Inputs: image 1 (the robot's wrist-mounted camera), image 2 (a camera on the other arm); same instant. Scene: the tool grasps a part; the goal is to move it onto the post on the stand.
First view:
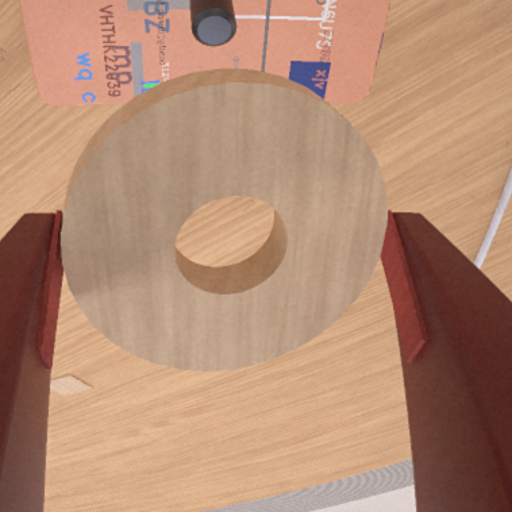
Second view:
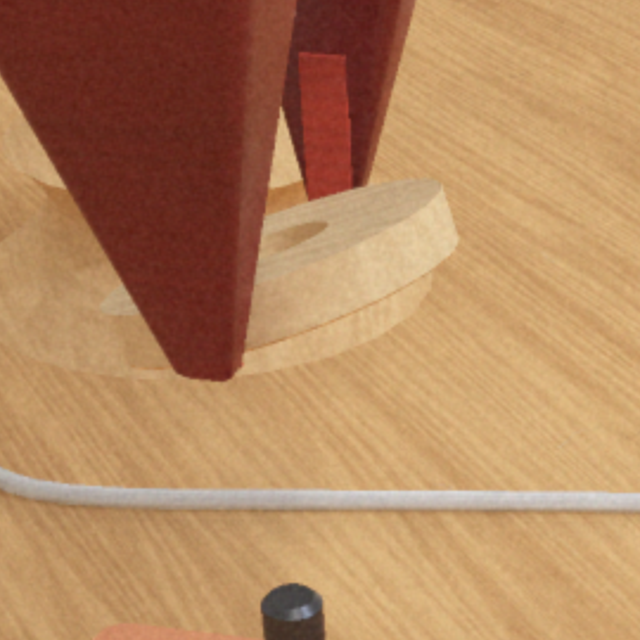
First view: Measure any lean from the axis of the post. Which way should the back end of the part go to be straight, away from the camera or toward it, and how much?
Away from the camera, 19 degrees.

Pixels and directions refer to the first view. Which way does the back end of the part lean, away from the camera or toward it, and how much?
Toward the camera, 19 degrees.

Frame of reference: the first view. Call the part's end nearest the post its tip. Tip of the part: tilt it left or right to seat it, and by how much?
Right by 9°

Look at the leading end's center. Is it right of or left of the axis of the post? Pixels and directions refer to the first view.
left

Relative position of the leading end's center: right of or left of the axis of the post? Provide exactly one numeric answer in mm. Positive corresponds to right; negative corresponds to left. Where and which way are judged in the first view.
-2

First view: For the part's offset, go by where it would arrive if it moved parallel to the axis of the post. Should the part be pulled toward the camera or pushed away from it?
pulled

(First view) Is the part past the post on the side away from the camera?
Yes
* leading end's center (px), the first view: (222, 221)
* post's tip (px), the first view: (214, 30)
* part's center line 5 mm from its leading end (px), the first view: (230, 243)
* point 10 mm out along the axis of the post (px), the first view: (218, 63)
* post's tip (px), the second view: (291, 596)
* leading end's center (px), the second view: (290, 298)
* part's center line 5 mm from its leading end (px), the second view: (273, 252)
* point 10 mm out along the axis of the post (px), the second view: (285, 524)
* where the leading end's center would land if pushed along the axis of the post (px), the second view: (314, 604)
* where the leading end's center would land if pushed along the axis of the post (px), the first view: (206, 46)
